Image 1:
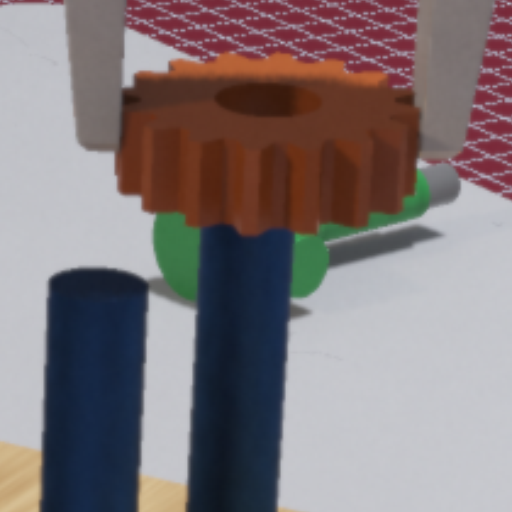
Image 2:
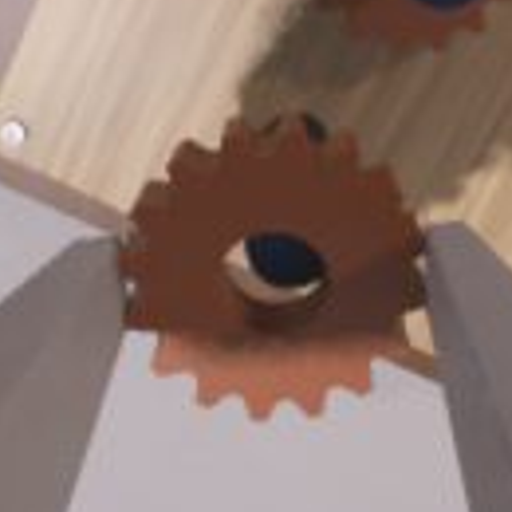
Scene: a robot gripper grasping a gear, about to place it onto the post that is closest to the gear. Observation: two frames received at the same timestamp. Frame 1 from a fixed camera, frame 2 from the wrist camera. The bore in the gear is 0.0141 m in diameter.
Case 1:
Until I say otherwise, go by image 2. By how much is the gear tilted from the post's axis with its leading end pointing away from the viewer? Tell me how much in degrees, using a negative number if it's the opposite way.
1

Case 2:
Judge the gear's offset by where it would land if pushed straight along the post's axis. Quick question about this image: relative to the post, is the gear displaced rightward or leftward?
It's displaced leftward.
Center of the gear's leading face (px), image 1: (264, 183)
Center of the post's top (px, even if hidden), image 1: (249, 188)
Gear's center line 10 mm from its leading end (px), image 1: (267, 110)
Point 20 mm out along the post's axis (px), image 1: (258, 41)
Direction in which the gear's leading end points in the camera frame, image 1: [-0.02, 0.90, 0.44]
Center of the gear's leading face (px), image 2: (276, 254)
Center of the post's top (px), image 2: (290, 248)
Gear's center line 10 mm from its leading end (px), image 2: (275, 280)
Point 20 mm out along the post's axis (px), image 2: (287, 305)
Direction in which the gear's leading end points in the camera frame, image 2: [-0.09, -0.37, 0.93]
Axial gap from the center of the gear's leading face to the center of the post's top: 0.6 mm
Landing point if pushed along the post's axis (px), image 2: (276, 252)
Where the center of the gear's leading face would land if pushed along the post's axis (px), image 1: (264, 187)

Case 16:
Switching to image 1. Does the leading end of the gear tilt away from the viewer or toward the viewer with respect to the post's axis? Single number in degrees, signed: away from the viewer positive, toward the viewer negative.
1

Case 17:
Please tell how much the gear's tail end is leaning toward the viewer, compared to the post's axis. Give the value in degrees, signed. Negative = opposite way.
1
